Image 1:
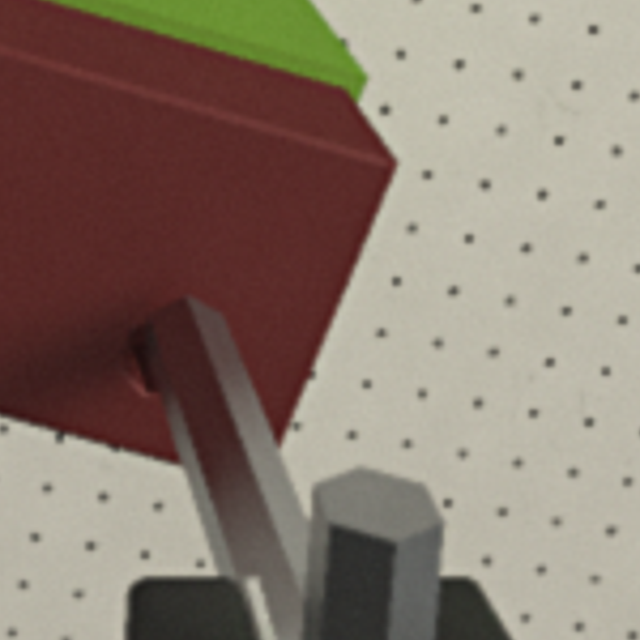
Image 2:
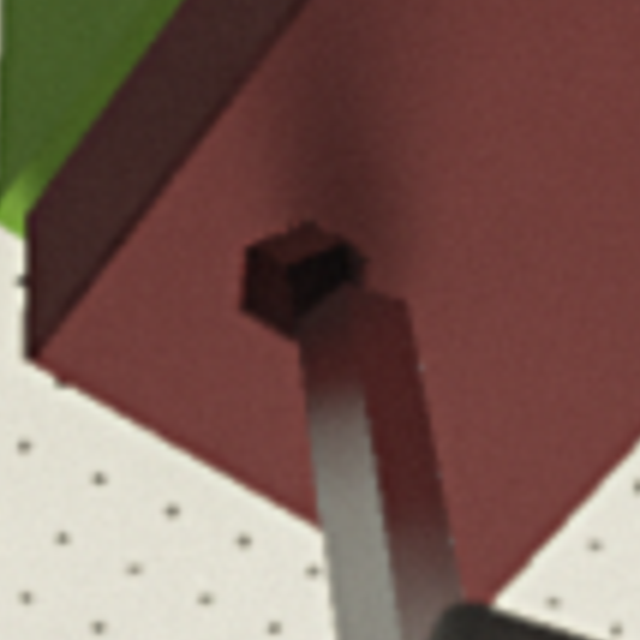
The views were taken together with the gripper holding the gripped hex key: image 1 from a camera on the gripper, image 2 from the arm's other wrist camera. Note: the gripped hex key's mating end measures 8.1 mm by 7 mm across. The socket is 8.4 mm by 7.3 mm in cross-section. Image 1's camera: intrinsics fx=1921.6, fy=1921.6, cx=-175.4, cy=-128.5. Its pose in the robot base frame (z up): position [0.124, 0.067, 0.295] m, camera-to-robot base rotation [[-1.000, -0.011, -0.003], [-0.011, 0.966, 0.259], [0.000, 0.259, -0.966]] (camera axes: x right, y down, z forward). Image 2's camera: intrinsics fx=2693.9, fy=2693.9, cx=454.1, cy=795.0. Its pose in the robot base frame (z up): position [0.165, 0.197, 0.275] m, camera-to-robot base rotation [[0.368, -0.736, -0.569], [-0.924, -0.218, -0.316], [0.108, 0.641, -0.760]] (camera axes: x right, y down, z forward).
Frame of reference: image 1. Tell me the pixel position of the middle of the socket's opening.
(161, 358)

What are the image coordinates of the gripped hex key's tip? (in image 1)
(183, 331)

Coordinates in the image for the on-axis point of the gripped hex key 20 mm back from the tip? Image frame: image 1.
(225, 446)

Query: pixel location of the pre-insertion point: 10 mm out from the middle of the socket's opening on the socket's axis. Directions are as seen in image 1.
(180, 413)

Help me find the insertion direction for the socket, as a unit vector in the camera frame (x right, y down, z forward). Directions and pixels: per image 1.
[0.00, -0.26, 0.97]

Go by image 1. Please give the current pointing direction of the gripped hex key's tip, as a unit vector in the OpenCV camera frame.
[0.00, -0.26, 0.97]

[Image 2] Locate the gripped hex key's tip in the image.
(356, 335)

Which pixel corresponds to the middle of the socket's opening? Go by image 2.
(302, 282)

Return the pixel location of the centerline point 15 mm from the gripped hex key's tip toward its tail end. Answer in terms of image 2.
(377, 469)

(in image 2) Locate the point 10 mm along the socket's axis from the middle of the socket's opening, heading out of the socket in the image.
(314, 366)

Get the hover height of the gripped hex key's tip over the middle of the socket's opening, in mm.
2

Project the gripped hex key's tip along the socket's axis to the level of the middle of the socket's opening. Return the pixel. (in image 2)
(354, 320)

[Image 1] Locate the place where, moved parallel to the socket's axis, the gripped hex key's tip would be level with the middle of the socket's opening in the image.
(179, 321)

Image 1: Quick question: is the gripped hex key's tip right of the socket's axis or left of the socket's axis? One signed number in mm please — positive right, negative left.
+3

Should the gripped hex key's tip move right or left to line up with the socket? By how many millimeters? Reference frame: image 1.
3 mm left

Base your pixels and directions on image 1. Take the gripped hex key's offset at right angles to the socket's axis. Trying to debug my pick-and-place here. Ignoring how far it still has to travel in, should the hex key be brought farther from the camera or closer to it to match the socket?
Farther

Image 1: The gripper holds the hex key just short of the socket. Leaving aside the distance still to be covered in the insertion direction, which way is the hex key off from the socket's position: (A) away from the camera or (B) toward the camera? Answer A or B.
B

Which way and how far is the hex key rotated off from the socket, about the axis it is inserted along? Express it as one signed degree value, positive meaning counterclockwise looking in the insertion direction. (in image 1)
+17°

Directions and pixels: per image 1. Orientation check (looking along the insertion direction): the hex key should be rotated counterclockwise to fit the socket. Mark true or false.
False
